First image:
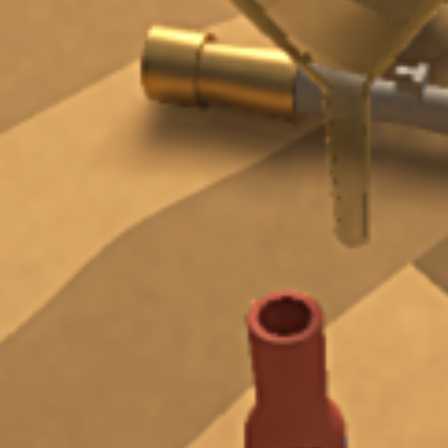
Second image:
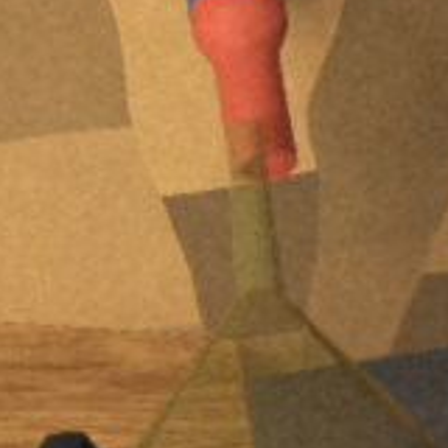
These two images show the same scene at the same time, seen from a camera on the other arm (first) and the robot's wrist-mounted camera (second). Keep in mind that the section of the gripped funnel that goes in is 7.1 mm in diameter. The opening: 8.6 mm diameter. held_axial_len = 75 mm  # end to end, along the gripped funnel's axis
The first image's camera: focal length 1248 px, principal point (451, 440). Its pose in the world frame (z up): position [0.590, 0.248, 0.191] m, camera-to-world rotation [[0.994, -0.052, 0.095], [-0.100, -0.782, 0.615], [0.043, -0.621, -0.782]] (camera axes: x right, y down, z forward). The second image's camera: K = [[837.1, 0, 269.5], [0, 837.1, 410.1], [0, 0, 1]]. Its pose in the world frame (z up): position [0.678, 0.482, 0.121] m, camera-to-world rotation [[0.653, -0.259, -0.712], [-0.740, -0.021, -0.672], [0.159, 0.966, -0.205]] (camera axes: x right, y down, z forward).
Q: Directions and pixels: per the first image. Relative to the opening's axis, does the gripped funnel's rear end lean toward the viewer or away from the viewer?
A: Away

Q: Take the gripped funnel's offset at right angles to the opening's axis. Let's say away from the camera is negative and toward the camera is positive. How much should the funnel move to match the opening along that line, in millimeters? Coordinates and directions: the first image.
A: +14.7 mm

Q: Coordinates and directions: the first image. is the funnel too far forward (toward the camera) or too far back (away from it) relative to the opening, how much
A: too far back, 14.7 mm

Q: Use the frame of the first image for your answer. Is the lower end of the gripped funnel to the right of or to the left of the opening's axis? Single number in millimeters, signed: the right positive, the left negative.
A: 11.5

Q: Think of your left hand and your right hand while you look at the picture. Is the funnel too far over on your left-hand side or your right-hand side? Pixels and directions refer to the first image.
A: It's too far over on the right-hand side.

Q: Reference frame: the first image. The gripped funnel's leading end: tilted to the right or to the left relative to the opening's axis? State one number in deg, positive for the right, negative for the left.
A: 1

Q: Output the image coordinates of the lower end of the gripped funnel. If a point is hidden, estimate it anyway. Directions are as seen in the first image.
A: (353, 236)

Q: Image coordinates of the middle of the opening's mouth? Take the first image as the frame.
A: (285, 316)

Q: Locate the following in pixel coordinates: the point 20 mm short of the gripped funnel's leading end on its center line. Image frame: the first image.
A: (347, 129)

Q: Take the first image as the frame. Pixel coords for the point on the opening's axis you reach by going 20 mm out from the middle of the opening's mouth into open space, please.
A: (276, 218)

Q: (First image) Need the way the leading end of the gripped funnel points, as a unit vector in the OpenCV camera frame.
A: [-0.02, 0.68, 0.74]

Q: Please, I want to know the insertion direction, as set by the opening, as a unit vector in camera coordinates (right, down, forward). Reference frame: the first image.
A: [-0.04, 0.62, 0.78]

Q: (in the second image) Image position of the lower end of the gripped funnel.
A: (244, 128)

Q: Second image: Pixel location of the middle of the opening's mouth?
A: (264, 167)

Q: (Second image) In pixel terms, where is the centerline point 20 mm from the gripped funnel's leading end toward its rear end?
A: (255, 248)

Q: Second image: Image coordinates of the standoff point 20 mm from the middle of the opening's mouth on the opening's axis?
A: (283, 274)

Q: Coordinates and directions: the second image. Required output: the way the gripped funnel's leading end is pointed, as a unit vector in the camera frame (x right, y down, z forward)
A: [-0.09, -0.97, 0.24]

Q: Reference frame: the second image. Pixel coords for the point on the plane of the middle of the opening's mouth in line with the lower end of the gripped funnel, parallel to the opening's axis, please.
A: (241, 112)

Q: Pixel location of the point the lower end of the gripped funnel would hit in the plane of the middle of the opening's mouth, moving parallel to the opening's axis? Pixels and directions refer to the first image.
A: (353, 248)

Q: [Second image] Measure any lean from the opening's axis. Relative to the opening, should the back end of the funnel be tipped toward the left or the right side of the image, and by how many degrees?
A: Toward the right side, 4 degrees

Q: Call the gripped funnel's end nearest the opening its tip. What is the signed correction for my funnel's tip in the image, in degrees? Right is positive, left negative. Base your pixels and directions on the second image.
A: -4°
